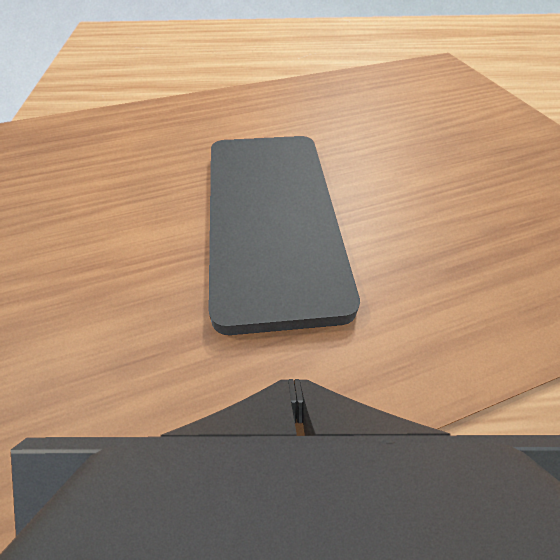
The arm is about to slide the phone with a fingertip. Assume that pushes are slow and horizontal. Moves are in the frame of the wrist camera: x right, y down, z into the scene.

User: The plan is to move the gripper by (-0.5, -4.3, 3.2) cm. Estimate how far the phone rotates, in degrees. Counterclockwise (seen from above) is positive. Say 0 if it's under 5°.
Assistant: 0

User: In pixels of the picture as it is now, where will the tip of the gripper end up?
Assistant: (280, 276)

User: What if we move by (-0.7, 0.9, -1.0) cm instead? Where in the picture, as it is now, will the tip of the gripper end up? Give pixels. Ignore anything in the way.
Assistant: (274, 422)

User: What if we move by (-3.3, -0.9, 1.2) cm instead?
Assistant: (212, 357)

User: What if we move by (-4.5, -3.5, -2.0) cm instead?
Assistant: (155, 300)
